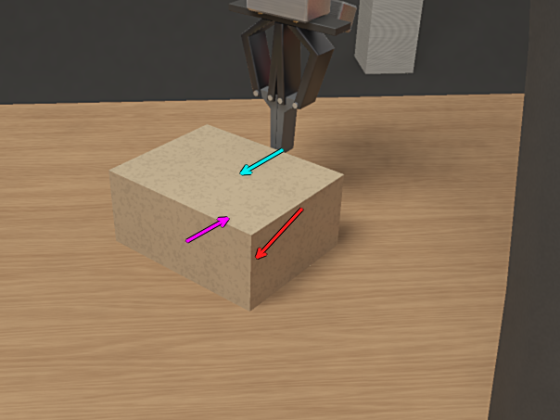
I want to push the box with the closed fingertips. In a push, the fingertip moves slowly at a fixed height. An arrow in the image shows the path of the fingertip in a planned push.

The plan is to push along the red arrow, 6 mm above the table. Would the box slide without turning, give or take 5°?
No
